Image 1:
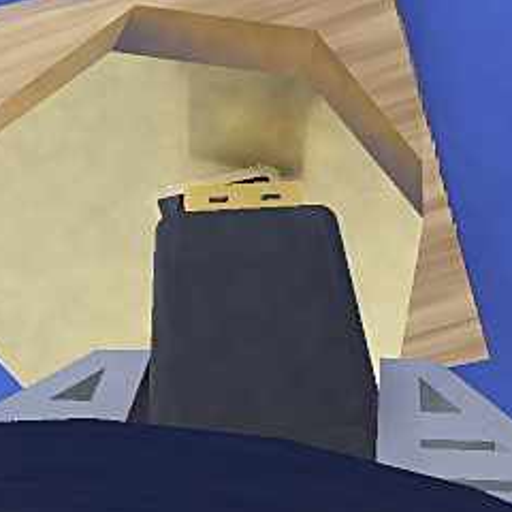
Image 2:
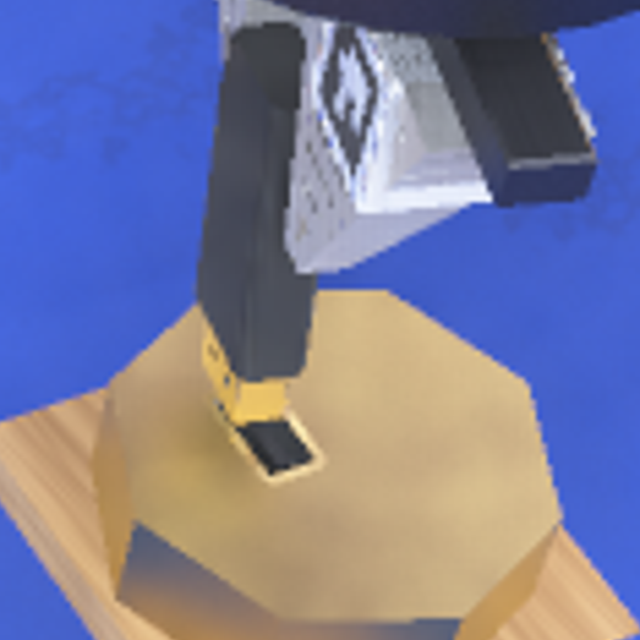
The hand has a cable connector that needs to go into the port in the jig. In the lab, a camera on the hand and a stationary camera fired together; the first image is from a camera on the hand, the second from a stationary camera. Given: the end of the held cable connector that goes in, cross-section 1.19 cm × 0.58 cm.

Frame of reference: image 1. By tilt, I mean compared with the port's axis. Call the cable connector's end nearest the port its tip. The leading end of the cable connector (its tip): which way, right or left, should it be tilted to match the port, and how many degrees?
Right, 8°
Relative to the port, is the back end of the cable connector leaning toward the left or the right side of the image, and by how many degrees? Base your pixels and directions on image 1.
Toward the right side, 8 degrees
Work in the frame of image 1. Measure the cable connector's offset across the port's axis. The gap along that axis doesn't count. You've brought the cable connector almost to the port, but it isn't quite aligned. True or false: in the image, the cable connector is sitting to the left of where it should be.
False
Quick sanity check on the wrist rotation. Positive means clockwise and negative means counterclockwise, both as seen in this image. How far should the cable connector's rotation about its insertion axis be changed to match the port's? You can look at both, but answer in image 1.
-15°
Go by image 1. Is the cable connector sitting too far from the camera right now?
No
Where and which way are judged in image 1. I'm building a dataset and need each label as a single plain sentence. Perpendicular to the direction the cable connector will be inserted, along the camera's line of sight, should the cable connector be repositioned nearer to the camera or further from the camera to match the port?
It should be repositioned further from the camera.
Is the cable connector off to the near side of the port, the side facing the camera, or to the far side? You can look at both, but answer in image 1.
near
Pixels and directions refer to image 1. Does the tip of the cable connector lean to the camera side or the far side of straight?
It leans to the far side, by 4°.
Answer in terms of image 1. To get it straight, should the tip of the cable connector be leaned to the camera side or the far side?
Lean it 4° to the camera side.
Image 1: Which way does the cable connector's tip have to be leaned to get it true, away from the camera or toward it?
Toward
